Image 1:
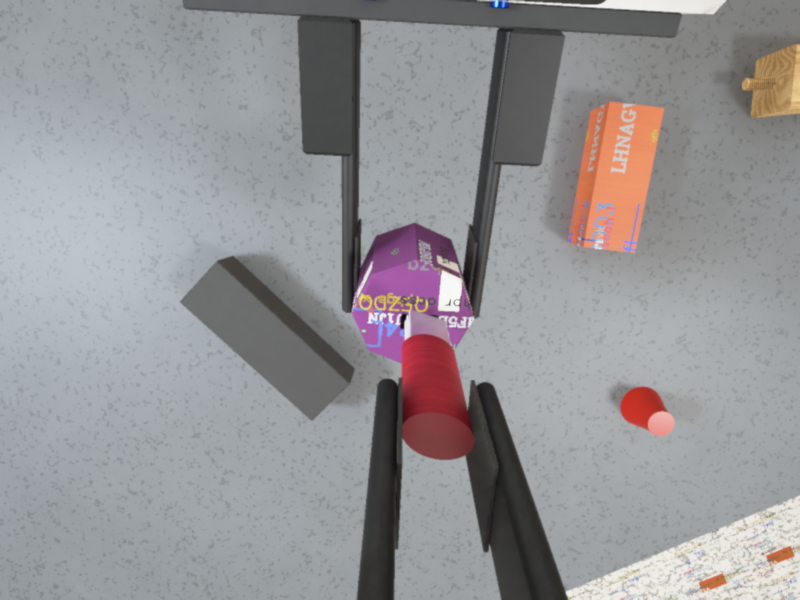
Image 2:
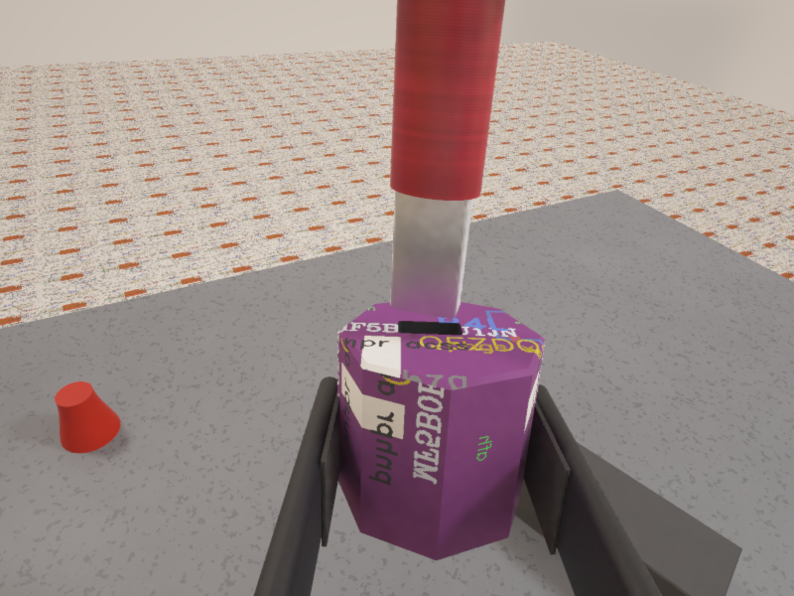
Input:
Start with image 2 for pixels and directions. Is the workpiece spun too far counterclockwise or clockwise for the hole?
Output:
Clockwise
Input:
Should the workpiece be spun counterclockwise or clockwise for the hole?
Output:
Counterclockwise
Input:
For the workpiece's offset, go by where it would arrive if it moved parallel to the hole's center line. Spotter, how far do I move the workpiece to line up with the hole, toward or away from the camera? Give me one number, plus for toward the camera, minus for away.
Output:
-3.2 mm
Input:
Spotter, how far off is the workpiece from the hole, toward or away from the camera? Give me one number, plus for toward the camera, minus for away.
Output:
+3.2 mm
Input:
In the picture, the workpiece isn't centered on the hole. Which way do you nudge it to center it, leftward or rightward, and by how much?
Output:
Rightward, 1.1 mm
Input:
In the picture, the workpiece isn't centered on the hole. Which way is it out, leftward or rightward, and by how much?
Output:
Leftward, 1.1 mm
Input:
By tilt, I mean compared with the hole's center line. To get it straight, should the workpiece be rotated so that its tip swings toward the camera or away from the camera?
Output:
Toward the camera
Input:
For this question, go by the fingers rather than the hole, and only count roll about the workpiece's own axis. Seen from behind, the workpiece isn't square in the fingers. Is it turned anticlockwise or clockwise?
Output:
clockwise
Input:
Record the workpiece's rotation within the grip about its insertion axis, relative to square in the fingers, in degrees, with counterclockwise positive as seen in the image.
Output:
-16°
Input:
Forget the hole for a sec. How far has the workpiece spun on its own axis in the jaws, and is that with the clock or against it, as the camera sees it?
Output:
16 degrees with the clock
